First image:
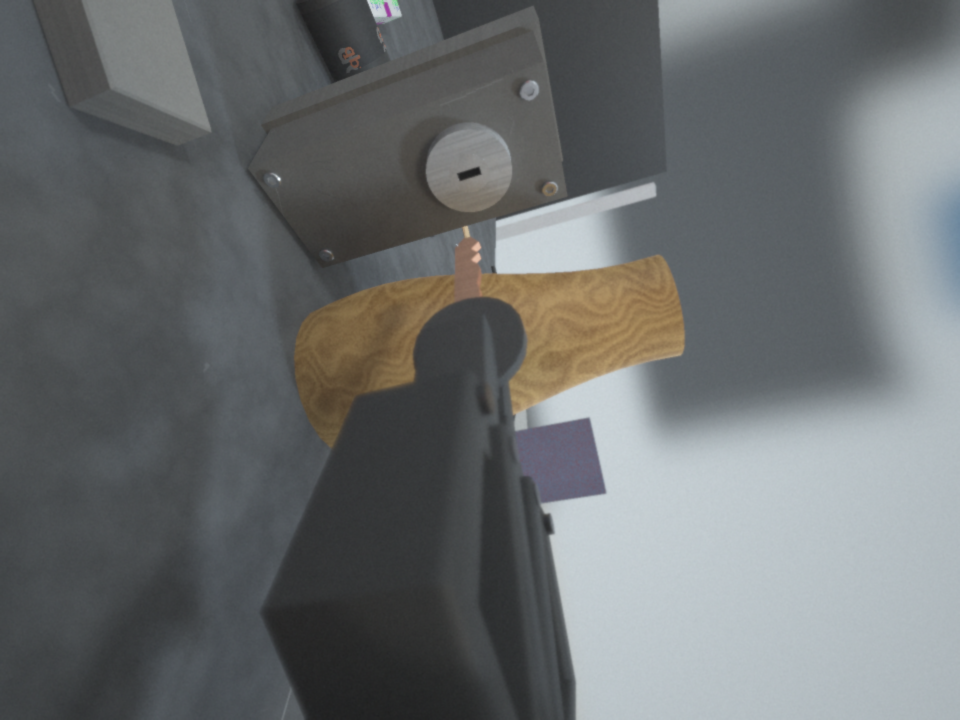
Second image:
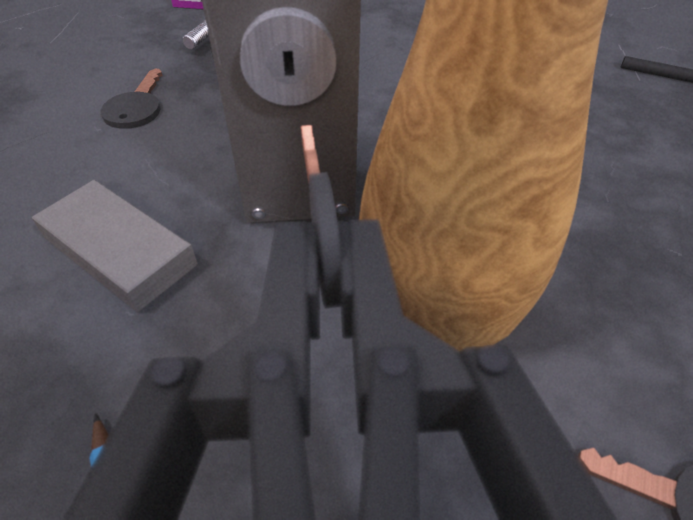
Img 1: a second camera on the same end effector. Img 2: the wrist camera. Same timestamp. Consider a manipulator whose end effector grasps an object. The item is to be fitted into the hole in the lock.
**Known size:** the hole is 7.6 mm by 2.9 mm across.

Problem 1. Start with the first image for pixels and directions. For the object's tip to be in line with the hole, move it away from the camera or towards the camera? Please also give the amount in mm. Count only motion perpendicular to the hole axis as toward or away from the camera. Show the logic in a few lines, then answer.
The first image: tip at (468, 240), hole at (469, 173)
The second image: tip at (305, 129), hole at (288, 63)
Let g be the gap along the axis, d the offset away from the first image's camera, and s the offset to the right in the first image
s ≈ -1.0 mm
In the first image it looks 17.6 mm out along the axis: 0.47 g + 0.88 d + 0.01 s = 17.6
In the second image it looks 3.8 mm across the axis (right is positive): 0.97 d + 0.24 s = 3.8
Solving: g = 29.7 mm, d = 4.2 mm
Answer: Towards, 4.2 mm

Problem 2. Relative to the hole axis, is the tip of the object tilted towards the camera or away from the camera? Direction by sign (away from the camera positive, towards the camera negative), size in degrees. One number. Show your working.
If it were straight, the object would be seen about 36° from end-on
It's seen about 40° from end-on
Its rear end leans 40 - 36 = 4° away from the camera, so its tip points towards the camera
Answer: -4

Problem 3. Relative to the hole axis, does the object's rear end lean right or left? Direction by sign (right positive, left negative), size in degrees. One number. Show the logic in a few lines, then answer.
Tip at (468, 240)
20 mm back along its center line: (468, 291)
If it were straight, that would be at (469, 287)
The difference has a component of 1.1 px left
At about 3.86 px/mm, that's 1.1 / 3.86 = 0.3 mm
Its rear end leans asin(0.3 / 20) = 1° that way, so its tip points right
Answer: -1

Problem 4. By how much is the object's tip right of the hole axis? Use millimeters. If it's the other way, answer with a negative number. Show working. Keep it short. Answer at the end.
Tip at (468, 240), hole at (469, 173)
Gap along the axis ≈ 29.6 mm
Pushed straight in, it lands at (466, 186)
Its miss has a component of 3.0 px left
Scale that way ≈ 3.08 px/mm
Offset = 3.0 / 3.08 = 1.0 mm
Answer: -1.0
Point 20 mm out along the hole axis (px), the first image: (470, 208)
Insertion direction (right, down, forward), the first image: [-0.03, -0.77, 0.63]
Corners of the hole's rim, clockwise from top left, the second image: (282, 51), (292, 50), (294, 75), (284, 75)
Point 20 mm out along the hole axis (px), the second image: (289, 101)
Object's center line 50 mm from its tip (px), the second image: (333, 288)
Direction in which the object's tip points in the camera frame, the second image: [-0.15, -0.77, 0.62]
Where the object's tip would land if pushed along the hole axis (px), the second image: (302, 69)

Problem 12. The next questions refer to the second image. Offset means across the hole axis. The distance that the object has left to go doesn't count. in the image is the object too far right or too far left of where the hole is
too far right

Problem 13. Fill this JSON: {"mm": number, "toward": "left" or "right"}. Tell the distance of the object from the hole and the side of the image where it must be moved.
{"mm": 3.8, "toward": "left"}
